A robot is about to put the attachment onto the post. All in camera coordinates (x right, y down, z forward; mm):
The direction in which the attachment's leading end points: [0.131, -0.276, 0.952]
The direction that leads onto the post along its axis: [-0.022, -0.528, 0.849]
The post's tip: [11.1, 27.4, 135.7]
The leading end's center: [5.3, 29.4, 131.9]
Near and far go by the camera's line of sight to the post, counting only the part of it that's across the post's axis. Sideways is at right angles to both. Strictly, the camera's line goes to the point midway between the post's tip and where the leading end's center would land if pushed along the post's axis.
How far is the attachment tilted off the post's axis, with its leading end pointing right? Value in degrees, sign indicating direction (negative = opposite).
7
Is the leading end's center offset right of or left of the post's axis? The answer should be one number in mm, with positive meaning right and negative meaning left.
-6
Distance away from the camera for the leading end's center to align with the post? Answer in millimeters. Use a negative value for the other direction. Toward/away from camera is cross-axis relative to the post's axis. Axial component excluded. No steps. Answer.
1
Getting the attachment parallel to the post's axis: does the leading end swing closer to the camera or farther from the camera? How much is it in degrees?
17° closer
